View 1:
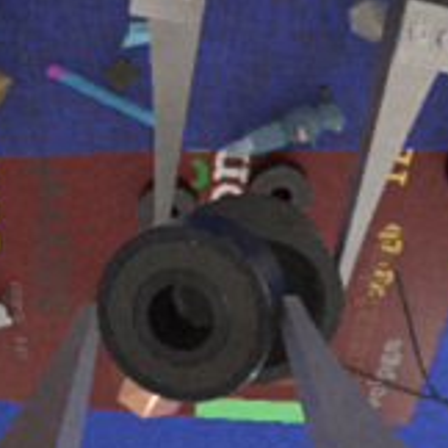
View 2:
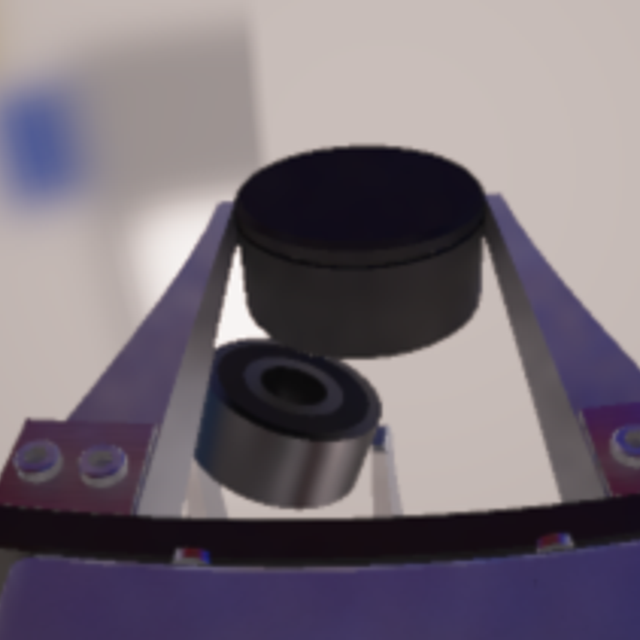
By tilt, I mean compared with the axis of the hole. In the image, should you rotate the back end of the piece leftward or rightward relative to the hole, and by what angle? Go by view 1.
Rightward, 15.5°

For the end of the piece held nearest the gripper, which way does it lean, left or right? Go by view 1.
left

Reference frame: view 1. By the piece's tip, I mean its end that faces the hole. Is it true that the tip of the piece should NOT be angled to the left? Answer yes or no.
no

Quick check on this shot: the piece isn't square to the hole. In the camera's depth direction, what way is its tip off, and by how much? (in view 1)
Away from the camera, 12.9°

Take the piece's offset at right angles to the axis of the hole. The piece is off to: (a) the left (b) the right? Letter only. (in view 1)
a

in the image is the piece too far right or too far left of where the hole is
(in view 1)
too far left

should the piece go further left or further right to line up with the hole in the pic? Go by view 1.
further right

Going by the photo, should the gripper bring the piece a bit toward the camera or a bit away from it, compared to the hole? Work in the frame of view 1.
A bit away from the camera, 13.7 mm.

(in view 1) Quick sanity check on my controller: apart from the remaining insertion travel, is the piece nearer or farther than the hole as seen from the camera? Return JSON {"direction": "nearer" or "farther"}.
{"direction": "nearer"}

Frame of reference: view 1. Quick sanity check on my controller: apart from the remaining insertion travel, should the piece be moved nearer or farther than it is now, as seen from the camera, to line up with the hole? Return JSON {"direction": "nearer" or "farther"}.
{"direction": "farther"}
